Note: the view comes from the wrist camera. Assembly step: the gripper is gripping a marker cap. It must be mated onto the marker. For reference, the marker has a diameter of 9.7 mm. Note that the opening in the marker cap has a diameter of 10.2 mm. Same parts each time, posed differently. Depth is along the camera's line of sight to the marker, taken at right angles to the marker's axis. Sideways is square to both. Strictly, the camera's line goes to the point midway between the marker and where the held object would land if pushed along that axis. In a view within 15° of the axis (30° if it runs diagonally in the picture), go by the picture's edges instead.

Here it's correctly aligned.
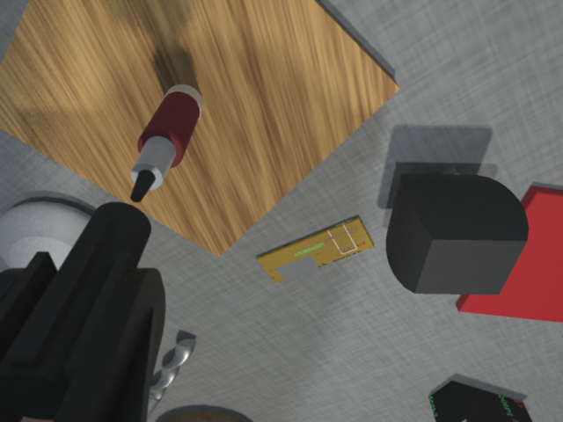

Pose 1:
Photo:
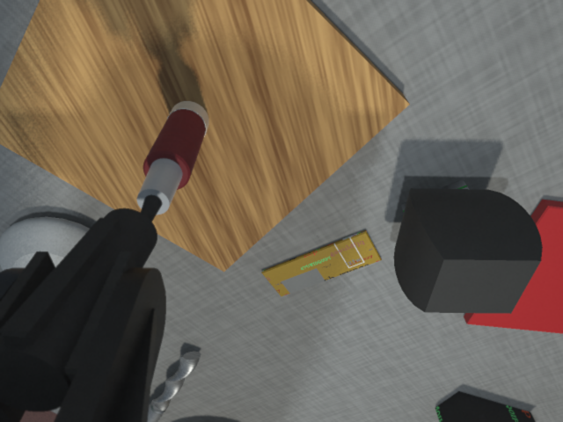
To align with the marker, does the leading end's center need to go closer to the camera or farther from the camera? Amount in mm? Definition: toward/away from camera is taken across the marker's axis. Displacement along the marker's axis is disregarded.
0.5 mm farther
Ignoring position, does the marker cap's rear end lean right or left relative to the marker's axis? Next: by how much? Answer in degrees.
6° left
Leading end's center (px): (130, 232)
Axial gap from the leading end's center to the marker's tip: 4.1 mm

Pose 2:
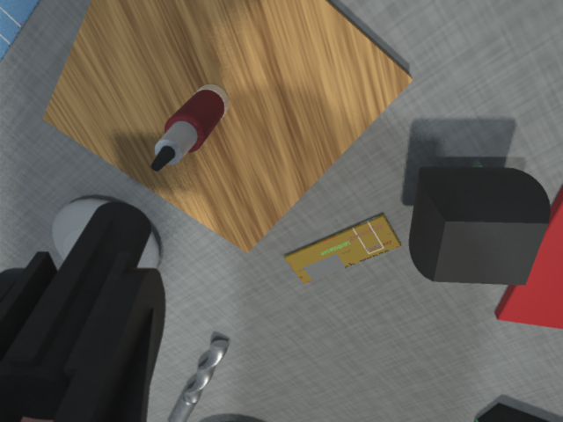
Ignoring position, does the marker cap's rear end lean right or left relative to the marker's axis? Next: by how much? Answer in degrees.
8° right
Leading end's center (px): (122, 223)
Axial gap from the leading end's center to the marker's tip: 27.5 mm

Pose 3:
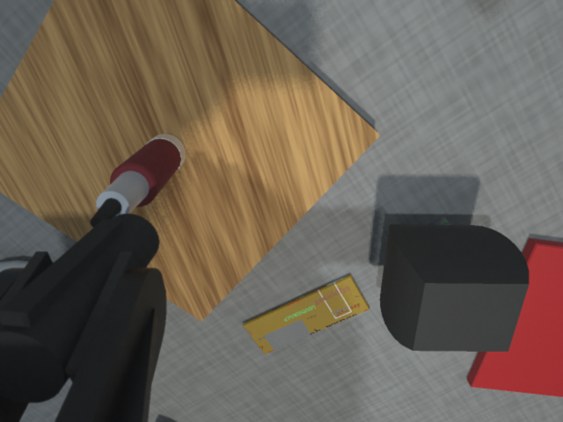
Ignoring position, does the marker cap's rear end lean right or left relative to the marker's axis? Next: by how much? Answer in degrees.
3° left
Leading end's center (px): (132, 238)
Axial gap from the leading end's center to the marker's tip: 1.1 mm

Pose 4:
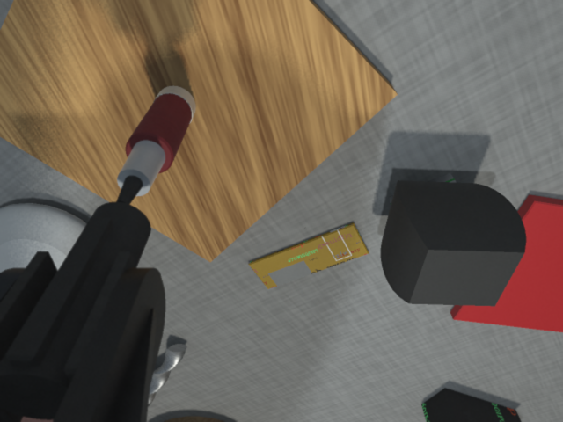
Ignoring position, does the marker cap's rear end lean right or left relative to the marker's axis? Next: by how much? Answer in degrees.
0°
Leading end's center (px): (122, 224)
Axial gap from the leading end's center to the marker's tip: 6.0 mm

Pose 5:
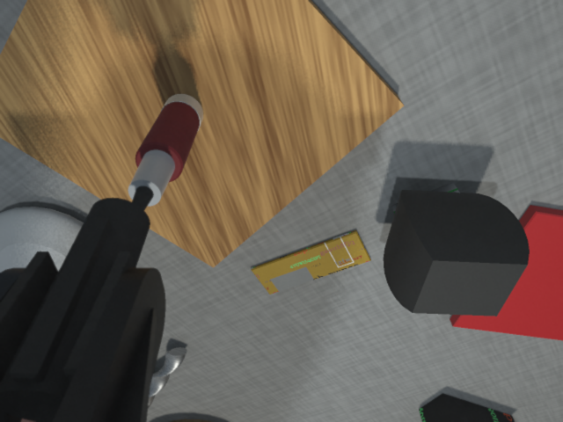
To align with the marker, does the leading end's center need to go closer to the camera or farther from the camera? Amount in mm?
2.6 mm farther
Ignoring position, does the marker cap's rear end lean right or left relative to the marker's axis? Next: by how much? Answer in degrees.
3° right
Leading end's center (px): (121, 218)
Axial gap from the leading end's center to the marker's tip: 5.0 mm

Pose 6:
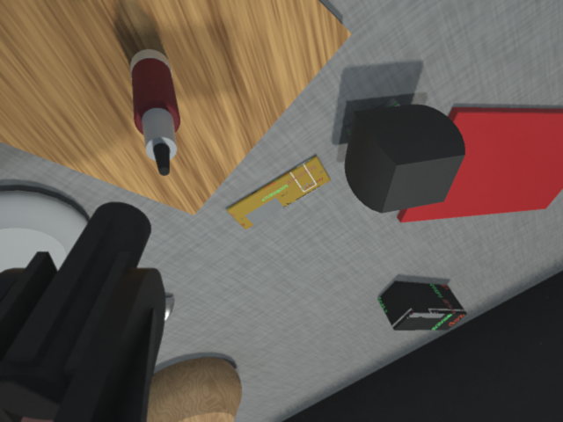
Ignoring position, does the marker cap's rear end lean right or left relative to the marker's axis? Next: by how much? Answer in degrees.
17° left
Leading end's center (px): (122, 223)
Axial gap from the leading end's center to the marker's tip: 18.1 mm

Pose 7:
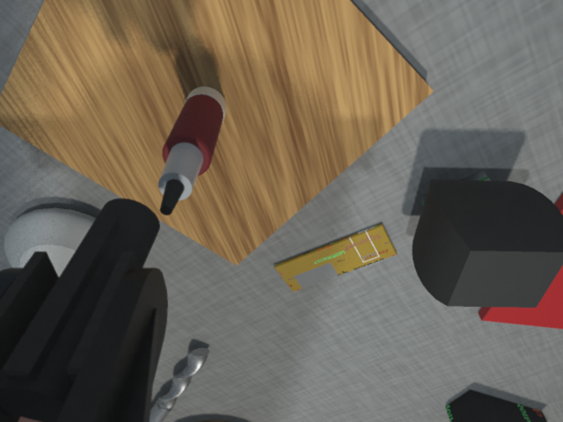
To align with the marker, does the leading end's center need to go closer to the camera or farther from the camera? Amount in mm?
3.8 mm closer
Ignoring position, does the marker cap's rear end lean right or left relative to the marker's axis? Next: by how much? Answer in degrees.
2° left
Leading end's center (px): (131, 219)
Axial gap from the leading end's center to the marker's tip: 2.9 mm
